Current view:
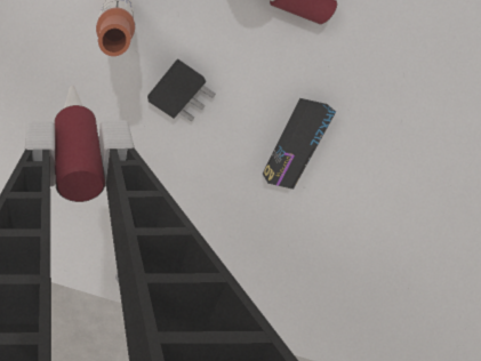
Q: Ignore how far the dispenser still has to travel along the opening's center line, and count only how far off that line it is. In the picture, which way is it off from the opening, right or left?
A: left
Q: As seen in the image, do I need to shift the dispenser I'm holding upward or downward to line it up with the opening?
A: upward
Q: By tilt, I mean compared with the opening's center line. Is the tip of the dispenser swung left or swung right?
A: It's swung left.
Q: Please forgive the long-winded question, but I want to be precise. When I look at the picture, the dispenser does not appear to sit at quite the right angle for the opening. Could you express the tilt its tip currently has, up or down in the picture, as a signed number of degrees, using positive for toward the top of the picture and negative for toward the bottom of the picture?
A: +13°
